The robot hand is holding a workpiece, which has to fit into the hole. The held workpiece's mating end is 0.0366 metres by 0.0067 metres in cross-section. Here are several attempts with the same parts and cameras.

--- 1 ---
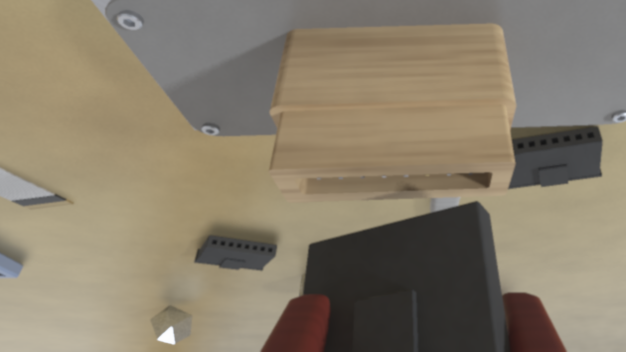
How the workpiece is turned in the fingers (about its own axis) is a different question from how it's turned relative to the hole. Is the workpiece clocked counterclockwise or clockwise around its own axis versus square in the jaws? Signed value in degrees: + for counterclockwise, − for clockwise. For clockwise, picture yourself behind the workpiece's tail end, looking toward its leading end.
+24.5
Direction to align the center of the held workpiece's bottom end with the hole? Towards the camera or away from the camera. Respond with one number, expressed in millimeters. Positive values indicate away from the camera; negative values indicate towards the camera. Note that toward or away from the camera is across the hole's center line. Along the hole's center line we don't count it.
-6.4
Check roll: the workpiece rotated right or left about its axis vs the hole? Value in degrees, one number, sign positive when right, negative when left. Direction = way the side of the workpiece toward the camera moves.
-24.3
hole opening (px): [394, 183]
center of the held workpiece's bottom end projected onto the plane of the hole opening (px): [396, 197]
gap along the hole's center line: 6.5 mm

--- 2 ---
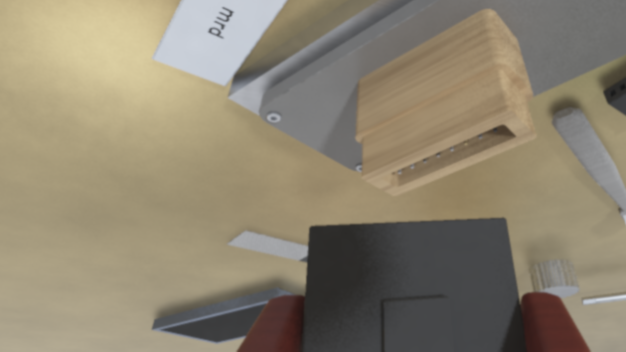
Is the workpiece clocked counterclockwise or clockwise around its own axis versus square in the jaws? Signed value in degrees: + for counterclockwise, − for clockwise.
-8.3
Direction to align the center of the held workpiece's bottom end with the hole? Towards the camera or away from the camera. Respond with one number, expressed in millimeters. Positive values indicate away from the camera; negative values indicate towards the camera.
+16.6
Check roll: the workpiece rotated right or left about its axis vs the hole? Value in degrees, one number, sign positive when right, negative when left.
+42.4
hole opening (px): [445, 158]
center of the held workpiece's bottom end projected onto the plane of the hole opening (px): [404, 122]
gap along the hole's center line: 24.2 mm

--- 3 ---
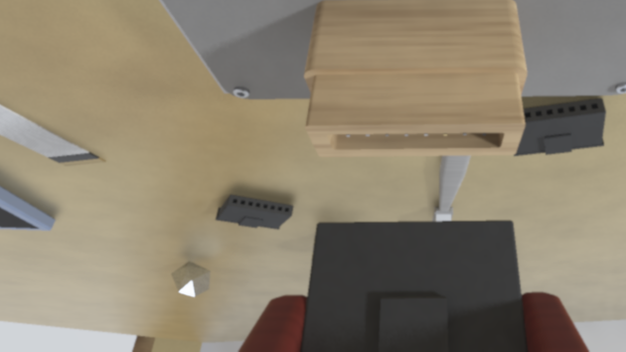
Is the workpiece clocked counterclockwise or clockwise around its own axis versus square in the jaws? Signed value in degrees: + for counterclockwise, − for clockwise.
0.0
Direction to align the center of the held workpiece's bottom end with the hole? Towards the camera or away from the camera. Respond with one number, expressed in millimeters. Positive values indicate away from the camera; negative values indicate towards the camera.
0.0
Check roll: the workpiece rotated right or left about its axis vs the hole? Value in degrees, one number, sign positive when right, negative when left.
0.0
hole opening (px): [416, 141]
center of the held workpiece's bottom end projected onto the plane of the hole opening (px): [416, 141]
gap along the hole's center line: 18.1 mm

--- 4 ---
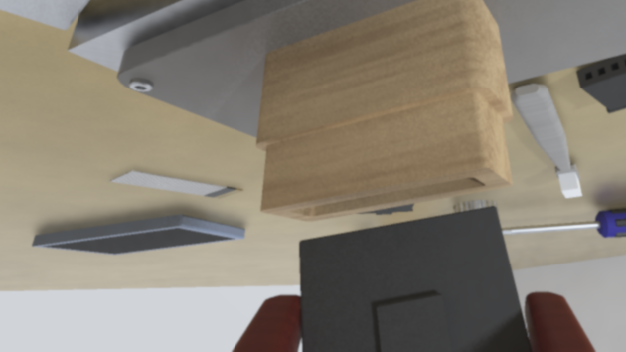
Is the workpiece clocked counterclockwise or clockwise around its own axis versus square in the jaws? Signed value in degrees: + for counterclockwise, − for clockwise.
+0.1
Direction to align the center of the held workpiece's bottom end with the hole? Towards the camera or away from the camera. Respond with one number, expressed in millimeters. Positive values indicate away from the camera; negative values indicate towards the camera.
-6.4
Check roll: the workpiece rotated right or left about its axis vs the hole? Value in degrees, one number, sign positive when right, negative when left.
+24.9
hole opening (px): [383, 198]
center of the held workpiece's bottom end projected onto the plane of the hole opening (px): [399, 205]
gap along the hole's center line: 3.9 mm

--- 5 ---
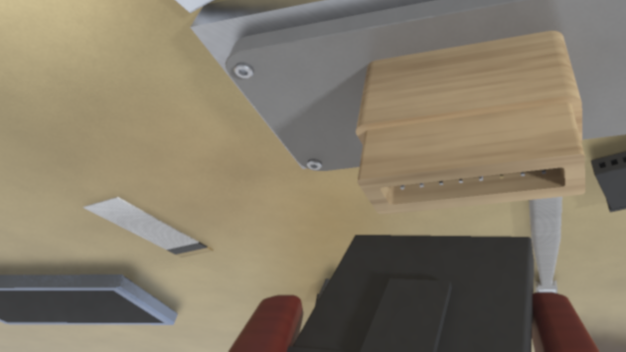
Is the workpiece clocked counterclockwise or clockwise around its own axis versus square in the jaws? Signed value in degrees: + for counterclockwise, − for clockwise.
+9.9
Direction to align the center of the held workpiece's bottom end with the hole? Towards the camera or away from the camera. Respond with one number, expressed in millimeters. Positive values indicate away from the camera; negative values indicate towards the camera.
-8.0
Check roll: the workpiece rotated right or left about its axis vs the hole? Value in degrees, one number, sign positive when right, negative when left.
+0.4
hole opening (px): [471, 187]
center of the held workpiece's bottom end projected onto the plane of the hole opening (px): [441, 206]
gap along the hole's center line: 9.1 mm

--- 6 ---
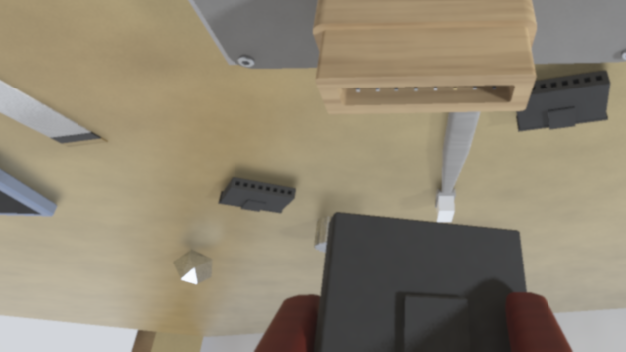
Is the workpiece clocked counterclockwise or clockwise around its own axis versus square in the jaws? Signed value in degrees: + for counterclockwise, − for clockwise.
-19.9
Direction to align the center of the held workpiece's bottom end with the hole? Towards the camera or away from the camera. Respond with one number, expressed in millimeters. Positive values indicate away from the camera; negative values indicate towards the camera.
-5.5
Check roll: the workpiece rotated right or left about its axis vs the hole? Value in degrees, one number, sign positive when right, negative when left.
+19.9
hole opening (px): [426, 95]
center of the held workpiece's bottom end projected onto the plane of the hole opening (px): [425, 108]
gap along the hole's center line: 26.0 mm

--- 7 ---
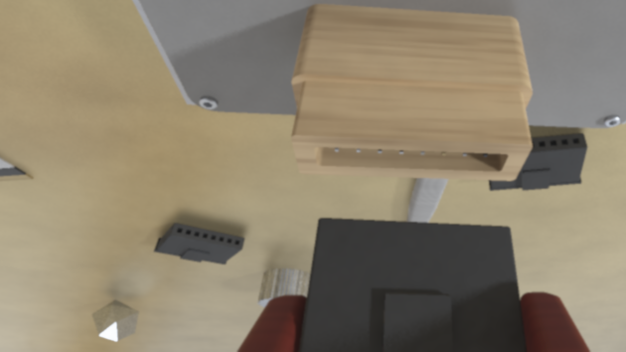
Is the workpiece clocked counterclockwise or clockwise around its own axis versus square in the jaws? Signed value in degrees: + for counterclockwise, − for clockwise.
-9.2
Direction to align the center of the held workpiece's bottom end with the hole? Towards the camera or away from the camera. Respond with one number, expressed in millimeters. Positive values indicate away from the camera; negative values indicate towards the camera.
-7.9
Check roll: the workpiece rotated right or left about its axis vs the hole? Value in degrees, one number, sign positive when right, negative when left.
+2.8
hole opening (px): [412, 160]
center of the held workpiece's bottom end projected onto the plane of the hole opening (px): [415, 179]
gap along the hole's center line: 10.5 mm

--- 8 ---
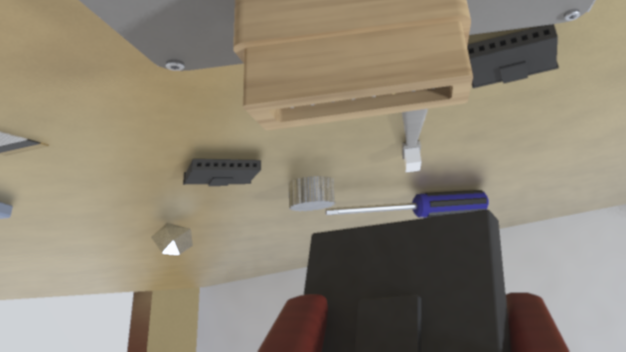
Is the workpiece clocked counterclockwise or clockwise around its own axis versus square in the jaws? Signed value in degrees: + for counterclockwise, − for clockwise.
+21.3
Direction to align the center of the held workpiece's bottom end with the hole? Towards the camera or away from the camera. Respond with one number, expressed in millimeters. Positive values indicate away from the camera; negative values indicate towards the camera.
-3.2
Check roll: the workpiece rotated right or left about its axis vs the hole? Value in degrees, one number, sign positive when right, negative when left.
-21.3
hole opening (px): [364, 104]
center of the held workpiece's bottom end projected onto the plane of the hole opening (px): [387, 107]
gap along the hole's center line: 24.7 mm
